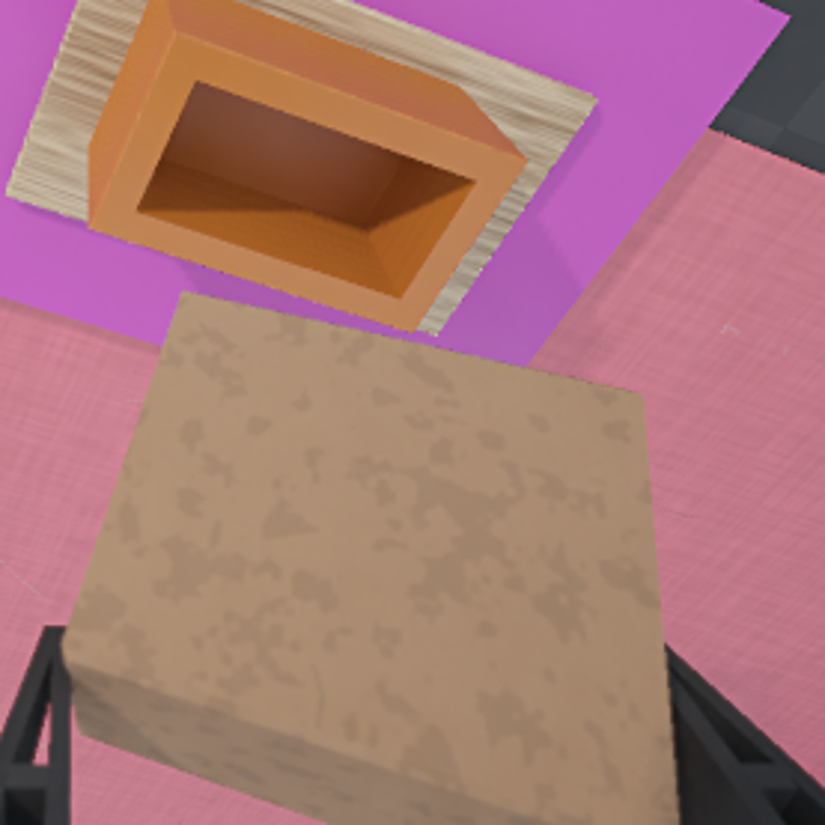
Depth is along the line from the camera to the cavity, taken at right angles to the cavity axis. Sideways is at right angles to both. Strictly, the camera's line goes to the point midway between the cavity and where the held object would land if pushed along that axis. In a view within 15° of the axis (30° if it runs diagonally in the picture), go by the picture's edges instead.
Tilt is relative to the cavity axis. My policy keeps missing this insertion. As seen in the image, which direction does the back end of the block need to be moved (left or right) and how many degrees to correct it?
Right, 24 degrees
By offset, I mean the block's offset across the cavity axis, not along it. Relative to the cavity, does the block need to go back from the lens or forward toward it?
Back from the lens, 2 mm.
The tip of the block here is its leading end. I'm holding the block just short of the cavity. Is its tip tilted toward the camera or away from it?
Toward the camera.
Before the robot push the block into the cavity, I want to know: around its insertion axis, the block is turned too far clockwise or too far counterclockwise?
Too far counterclockwise
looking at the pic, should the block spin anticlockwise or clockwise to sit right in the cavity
clockwise
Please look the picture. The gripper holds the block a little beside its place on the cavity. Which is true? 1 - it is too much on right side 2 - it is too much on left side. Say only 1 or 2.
2
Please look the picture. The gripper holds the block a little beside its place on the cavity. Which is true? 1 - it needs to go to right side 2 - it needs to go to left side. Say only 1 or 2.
1
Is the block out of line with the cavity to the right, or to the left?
left
